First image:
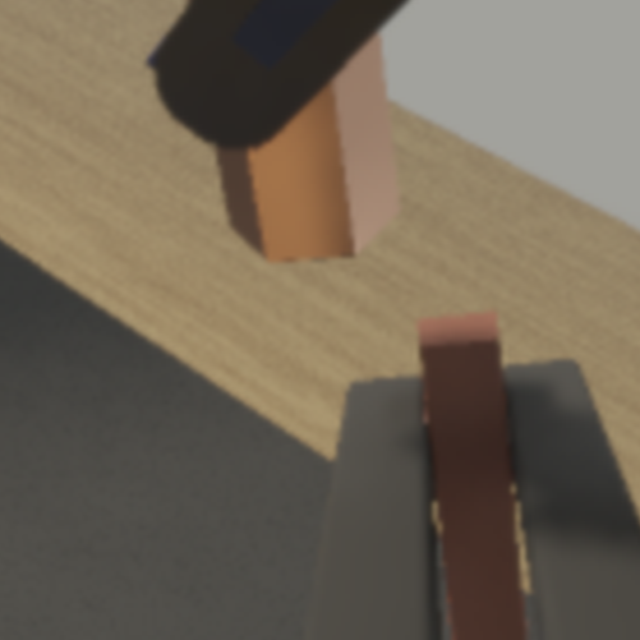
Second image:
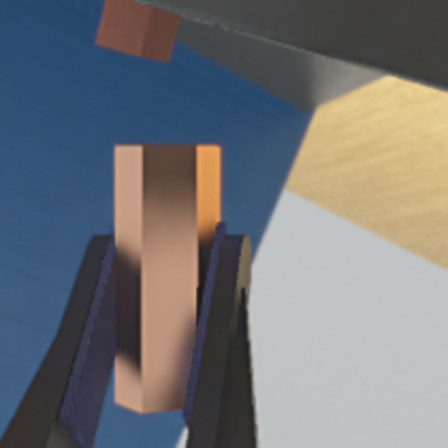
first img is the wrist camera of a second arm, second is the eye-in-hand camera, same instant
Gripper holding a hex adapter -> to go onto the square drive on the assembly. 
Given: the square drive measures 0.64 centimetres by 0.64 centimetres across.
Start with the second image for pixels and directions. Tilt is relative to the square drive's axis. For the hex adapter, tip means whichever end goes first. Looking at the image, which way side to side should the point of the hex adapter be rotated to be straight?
Right
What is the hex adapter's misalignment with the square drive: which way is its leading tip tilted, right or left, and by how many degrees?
Left, 13 degrees
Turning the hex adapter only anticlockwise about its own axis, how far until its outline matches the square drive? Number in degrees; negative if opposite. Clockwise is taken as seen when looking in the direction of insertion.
1
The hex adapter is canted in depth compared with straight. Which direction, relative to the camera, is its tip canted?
Away from the camera
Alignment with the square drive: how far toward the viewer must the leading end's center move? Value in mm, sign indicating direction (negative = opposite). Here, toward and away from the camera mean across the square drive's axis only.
7.6
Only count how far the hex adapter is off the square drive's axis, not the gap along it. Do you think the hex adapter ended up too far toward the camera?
No
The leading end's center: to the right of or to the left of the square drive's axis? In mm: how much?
right, 6.6 mm
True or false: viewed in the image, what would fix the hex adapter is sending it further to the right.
False
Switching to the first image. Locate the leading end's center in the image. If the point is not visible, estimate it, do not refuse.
(314, 220)
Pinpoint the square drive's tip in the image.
(457, 328)
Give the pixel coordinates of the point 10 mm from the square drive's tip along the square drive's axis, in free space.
(445, 206)
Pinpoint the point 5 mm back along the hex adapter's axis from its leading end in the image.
(305, 162)
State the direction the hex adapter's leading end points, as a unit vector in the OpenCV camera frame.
[0.08, 0.76, 0.64]
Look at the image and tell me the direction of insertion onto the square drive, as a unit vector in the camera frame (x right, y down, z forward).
[0.10, 0.91, 0.41]
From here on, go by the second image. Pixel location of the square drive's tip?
(132, 53)
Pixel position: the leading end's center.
(168, 144)
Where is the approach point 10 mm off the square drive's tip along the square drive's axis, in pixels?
(112, 135)
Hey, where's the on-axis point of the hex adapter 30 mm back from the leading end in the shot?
(167, 378)
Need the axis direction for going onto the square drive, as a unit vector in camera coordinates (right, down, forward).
[0.26, -0.96, -0.07]
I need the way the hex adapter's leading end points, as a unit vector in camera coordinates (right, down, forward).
[0.00, -1.00, 0.01]
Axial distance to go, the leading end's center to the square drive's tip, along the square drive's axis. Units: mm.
10.5 mm
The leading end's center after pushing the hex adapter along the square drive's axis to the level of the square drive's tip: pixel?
(188, 65)
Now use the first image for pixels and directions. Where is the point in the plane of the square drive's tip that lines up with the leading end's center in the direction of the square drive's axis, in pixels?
(332, 350)
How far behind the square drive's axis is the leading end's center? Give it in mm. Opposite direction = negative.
-1.5
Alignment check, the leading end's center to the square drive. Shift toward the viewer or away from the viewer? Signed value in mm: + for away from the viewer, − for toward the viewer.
1.5
